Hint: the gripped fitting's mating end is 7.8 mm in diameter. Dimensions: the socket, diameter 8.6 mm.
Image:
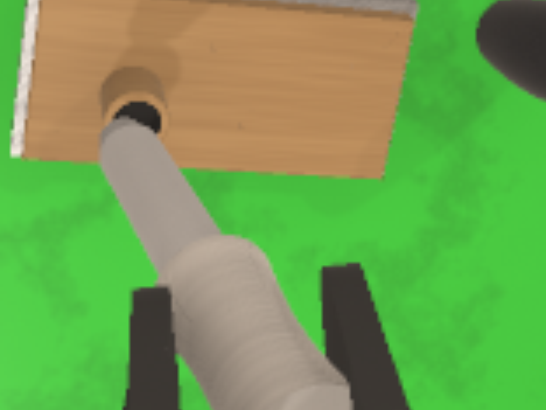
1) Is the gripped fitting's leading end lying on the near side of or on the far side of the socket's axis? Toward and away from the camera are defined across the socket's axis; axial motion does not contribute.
Near side
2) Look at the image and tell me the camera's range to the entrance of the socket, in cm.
22.7 cm
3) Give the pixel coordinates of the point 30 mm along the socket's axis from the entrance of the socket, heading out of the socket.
(151, 206)
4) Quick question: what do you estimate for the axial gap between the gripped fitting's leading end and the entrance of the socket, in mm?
11.3 mm
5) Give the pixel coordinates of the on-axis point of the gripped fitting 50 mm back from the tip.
(211, 289)
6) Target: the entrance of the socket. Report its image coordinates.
(136, 123)
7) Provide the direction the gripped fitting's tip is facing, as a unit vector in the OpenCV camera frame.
[-0.38, -0.27, 0.88]
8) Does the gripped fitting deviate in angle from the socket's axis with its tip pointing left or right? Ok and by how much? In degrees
Left, 10 deg
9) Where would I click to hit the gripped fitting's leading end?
(120, 137)
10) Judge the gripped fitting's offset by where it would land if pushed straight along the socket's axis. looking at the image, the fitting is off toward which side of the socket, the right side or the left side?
the left side
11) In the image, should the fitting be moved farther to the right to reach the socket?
Yes
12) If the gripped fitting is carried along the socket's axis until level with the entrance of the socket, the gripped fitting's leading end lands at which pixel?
(116, 109)
